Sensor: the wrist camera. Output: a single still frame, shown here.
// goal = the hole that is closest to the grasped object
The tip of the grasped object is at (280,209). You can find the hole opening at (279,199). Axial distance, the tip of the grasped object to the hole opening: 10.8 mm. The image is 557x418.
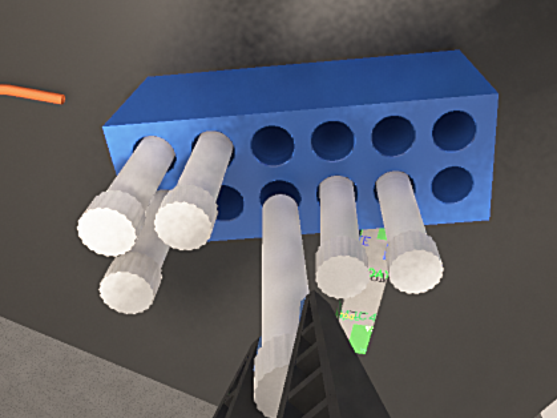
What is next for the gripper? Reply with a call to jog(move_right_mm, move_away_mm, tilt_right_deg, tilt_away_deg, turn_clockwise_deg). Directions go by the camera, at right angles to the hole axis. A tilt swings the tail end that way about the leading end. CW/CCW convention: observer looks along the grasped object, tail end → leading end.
jog(-0.7, 0.8, -4, 6, 0)
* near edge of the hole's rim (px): (282,181)
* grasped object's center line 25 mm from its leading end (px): (281,236)
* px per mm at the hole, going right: 2.2
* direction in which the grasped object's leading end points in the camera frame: [-0.10, -0.41, 0.91]
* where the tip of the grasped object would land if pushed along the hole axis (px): (281,197)
